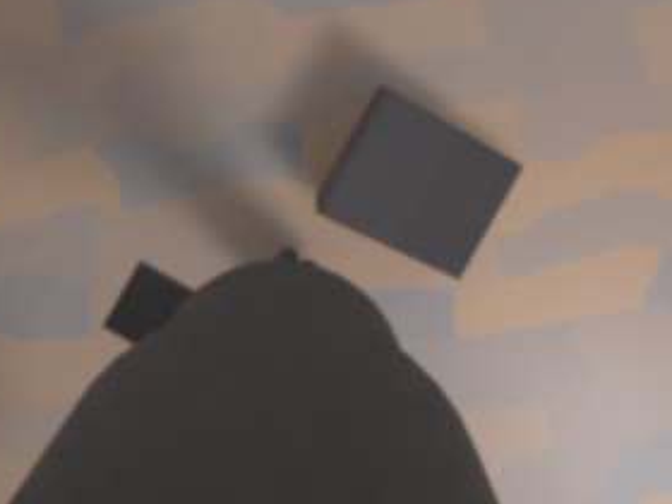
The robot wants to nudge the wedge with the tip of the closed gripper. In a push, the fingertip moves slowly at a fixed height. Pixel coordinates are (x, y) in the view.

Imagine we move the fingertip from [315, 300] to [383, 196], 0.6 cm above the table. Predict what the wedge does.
It slides along with almost no turn.
